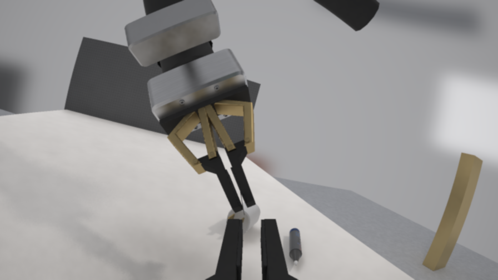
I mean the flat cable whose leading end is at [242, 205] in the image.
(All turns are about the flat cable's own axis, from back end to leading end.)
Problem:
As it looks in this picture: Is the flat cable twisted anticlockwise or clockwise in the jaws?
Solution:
Clockwise
